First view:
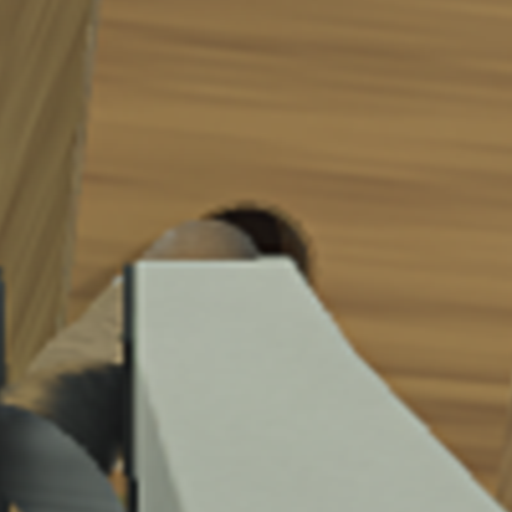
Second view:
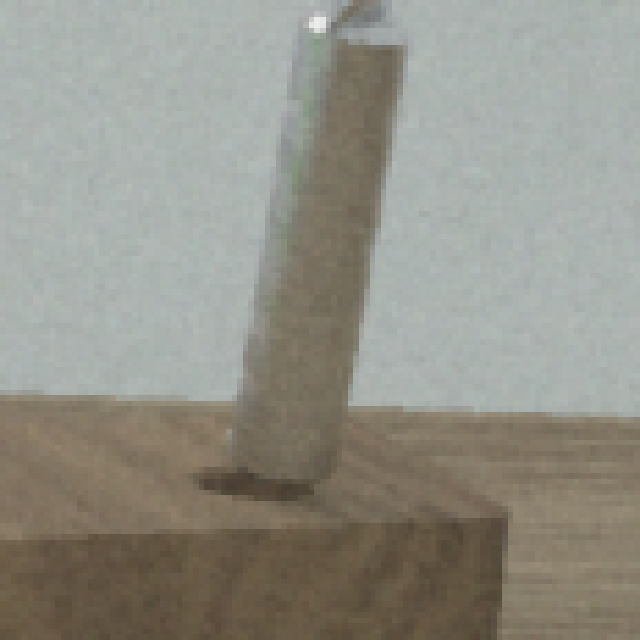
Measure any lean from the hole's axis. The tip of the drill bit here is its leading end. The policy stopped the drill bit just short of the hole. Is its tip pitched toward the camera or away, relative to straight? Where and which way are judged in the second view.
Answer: Its tip is pitched away from the camera.
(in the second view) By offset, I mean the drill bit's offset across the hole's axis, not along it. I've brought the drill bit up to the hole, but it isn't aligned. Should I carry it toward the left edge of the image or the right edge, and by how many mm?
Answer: The left edge, 2.5 mm
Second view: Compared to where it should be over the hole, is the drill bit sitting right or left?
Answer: right
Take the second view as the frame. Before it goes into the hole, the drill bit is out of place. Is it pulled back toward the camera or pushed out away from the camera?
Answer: Pulled back
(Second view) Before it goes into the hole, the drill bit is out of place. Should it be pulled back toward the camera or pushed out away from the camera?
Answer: Pushed out
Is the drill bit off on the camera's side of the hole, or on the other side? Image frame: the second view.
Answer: the camera's side
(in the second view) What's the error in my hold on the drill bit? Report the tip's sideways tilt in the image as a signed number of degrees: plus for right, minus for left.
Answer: -5°
